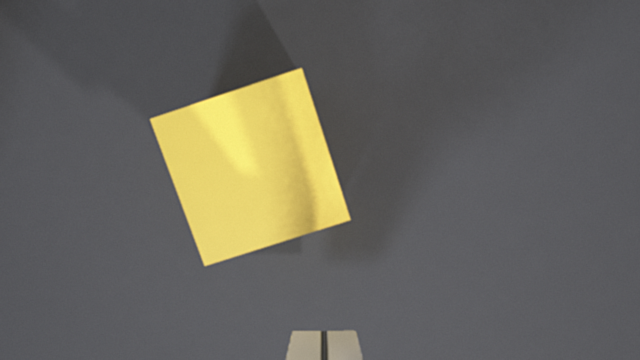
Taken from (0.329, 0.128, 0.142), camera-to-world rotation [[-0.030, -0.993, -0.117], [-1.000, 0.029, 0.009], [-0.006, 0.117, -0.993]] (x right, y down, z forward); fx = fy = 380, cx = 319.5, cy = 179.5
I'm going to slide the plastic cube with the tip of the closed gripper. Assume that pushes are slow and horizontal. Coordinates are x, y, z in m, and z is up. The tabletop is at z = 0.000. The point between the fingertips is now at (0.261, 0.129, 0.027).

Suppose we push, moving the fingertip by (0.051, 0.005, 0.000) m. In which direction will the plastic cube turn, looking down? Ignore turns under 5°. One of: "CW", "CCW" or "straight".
CCW
